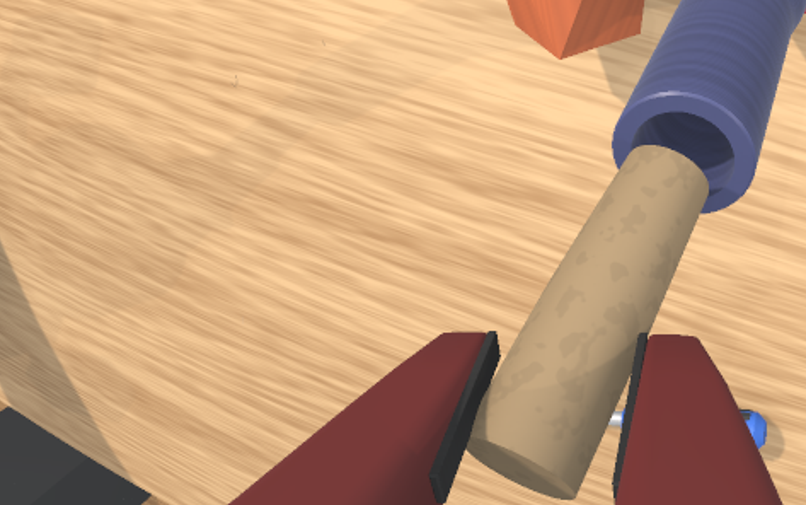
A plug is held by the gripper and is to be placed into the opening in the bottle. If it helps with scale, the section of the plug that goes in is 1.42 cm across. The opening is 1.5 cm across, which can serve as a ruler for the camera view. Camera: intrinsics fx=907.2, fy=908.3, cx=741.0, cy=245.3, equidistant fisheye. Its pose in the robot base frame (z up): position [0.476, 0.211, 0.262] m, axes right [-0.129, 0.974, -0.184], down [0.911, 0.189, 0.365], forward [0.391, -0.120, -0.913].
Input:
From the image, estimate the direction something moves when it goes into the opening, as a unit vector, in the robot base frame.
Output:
[-0.30, -0.06, -0.95]

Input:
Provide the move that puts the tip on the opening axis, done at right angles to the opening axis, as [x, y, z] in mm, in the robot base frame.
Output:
[-0.3, 1.1, 0.0]

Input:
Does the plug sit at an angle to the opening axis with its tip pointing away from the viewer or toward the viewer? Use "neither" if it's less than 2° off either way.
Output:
Toward

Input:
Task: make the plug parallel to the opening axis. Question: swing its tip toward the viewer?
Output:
No

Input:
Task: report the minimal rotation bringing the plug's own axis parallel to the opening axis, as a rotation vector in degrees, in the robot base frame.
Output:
[-10, -17, 4]

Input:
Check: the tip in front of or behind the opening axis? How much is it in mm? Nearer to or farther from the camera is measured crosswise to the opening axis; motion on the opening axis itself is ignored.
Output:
Behind, 0.6 mm

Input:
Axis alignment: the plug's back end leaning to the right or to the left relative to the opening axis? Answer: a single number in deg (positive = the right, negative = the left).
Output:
-6

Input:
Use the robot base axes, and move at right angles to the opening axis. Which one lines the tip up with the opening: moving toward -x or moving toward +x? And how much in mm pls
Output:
-x, 0.3 mm
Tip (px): (667, 175)
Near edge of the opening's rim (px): (698, 116)
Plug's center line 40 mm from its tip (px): (536, 430)
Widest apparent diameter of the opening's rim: 106 px
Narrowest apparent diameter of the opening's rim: 85 px
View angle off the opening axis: 36°
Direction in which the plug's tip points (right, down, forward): [0.35, -0.78, 0.52]
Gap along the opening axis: 4.4 mm
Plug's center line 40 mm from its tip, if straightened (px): (584, 394)
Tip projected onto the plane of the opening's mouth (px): (674, 157)
